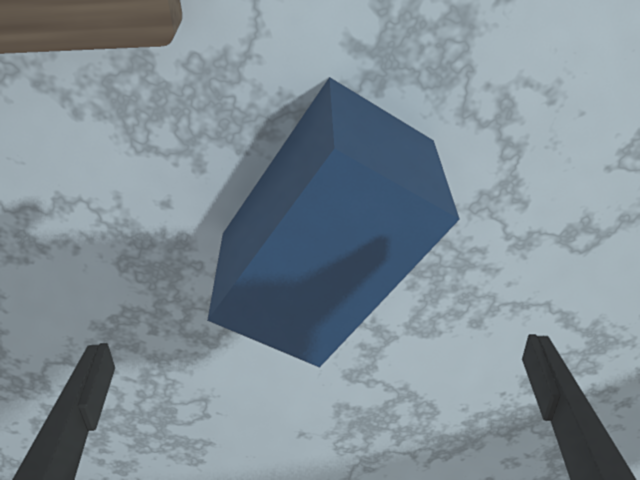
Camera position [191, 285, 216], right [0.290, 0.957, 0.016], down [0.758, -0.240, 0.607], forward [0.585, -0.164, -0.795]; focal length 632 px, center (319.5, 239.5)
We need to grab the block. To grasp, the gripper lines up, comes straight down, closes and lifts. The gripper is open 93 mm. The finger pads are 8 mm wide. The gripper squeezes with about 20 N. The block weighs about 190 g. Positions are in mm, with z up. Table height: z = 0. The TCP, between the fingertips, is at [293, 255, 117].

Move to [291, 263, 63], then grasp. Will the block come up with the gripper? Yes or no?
No
